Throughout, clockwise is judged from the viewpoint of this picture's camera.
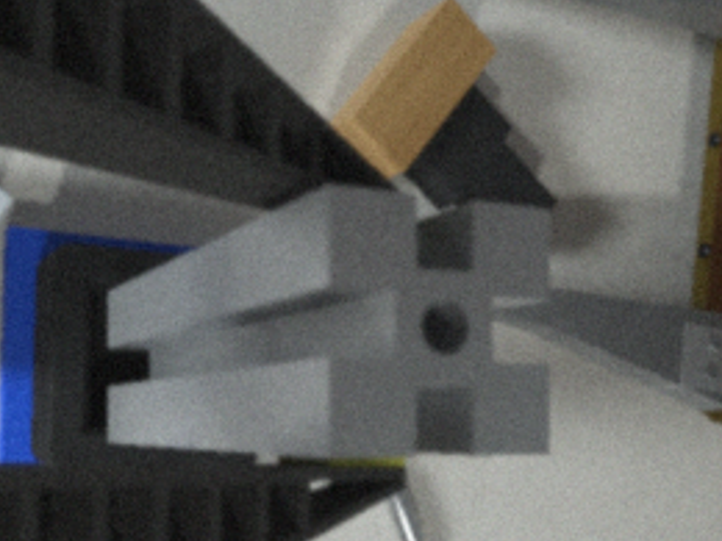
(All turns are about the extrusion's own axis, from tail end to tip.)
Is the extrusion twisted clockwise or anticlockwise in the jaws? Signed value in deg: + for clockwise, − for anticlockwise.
-2
